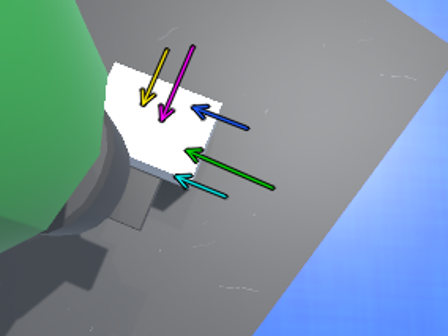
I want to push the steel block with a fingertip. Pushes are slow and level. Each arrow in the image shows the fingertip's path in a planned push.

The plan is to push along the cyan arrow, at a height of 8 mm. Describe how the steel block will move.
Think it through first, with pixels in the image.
The push goes from [225, 196] to [176, 176].
In the image, it goes mostly left.
The center of mass is at [154, 129]. Projected to the push's height, it's at [156, 135].
The push's line passes below the center of mass.
Pushing left, below the center of mass, turns it clockwise.
Answer: It slides, and turns clockwise by about 10° (seen from above).
